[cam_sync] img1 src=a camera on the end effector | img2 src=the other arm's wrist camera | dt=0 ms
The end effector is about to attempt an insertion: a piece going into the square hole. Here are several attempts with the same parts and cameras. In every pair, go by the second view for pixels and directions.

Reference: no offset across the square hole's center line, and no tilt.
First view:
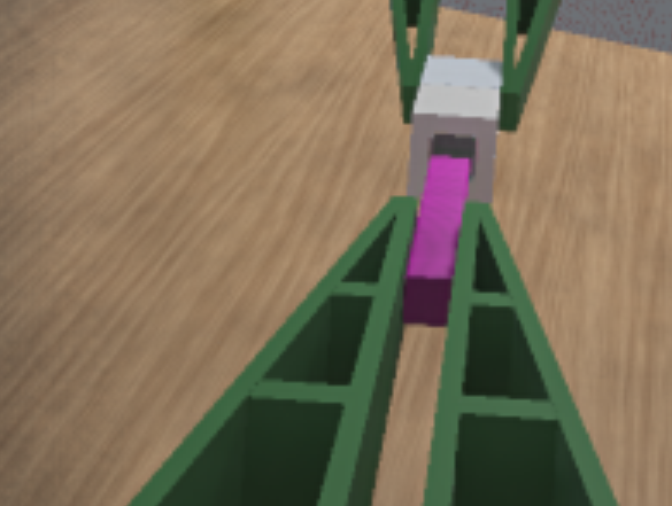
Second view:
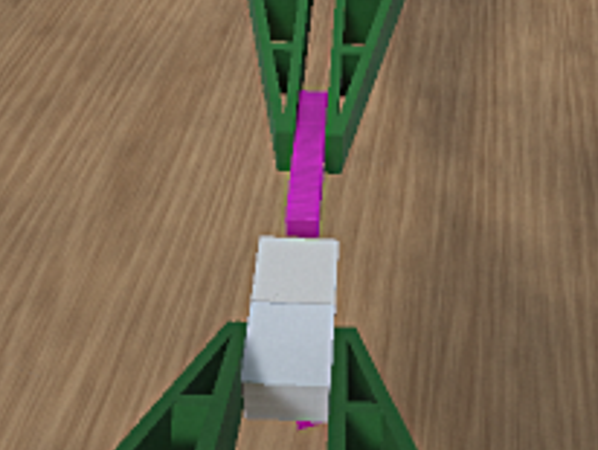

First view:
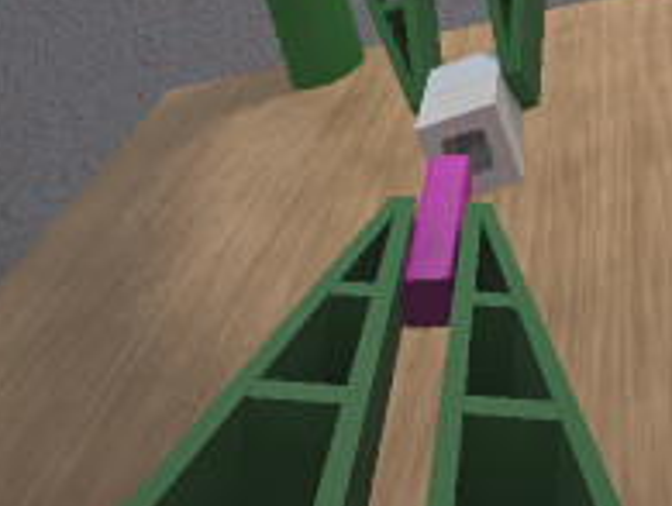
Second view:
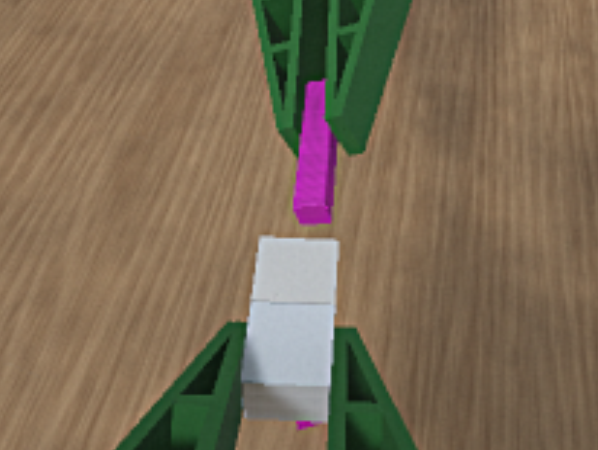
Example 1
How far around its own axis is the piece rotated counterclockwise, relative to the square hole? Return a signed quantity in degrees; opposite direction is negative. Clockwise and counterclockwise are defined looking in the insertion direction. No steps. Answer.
-15
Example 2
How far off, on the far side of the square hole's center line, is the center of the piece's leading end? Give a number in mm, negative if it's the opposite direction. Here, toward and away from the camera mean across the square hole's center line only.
-2.0
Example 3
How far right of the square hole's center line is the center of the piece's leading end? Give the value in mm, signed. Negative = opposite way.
2.0
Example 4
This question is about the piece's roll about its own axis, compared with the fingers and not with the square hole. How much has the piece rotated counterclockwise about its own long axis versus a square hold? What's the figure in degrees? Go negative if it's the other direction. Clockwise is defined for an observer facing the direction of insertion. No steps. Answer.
8
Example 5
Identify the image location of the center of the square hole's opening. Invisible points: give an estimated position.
(299, 259)
